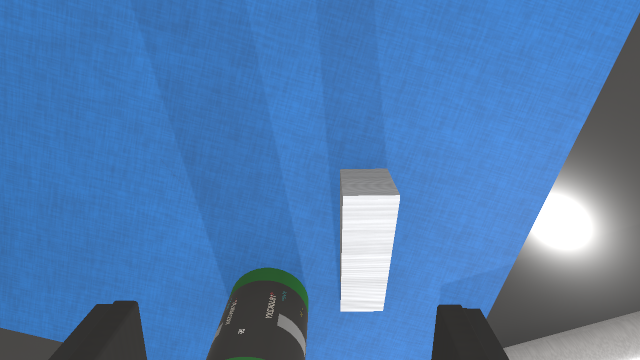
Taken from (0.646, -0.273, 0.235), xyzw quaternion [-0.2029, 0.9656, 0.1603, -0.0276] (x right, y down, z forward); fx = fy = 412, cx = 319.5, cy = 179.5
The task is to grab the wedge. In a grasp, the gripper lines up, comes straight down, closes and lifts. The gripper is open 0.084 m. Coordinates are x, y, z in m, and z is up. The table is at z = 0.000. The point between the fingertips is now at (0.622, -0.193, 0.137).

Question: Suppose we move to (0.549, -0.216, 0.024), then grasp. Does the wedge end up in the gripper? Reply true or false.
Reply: false
